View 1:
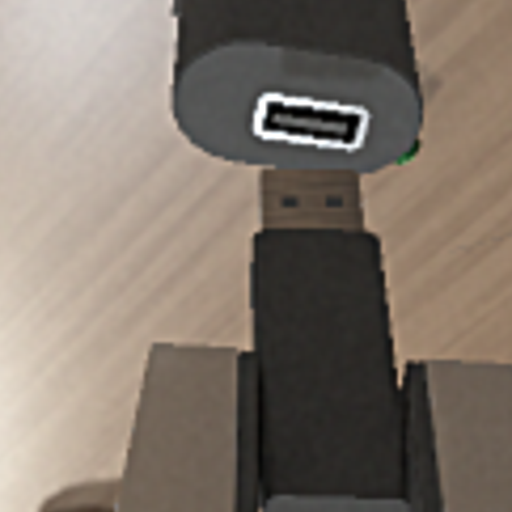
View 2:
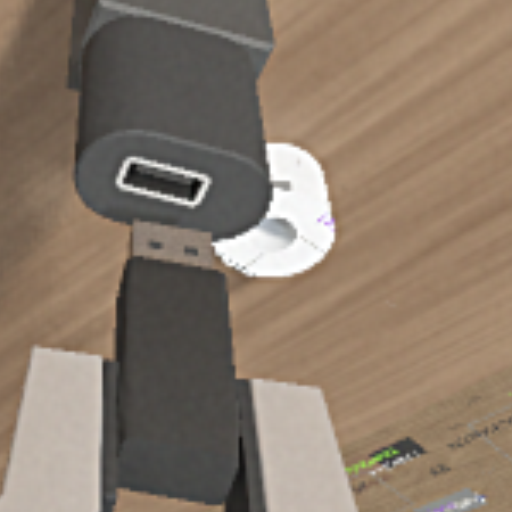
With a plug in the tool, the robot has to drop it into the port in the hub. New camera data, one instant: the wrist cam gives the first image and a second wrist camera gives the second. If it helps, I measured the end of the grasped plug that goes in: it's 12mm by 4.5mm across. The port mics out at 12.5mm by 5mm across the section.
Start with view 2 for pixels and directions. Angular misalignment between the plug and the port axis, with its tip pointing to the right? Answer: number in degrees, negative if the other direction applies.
0
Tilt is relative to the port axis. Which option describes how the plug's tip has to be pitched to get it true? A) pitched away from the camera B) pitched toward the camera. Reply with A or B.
B
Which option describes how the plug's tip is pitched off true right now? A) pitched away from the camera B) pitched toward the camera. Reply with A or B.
A
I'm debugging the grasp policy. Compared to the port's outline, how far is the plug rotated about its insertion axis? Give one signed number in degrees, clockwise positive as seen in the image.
-7°
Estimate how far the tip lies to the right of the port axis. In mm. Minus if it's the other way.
0.7
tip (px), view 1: x=307, y=180
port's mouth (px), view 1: x=311, y=122
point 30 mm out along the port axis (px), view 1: x=319, y=281
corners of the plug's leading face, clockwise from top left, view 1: x=259, y=166, x=358, y=168, x=354, y=194, x=257, y=192
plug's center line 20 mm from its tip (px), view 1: x=317, y=309
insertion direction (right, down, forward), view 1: [0.09, -0.59, 0.80]
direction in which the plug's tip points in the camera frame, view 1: [0.05, -0.68, 0.73]
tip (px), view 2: x=169, y=237
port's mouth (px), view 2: x=162, y=181
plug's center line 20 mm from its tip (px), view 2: x=171, y=323
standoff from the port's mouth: 12.6 mm
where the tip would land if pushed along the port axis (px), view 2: x=167, y=184
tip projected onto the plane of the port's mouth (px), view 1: x=304, y=119
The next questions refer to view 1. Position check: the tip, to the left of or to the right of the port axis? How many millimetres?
0.8 mm left
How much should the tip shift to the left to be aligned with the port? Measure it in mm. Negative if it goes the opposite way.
-0.8
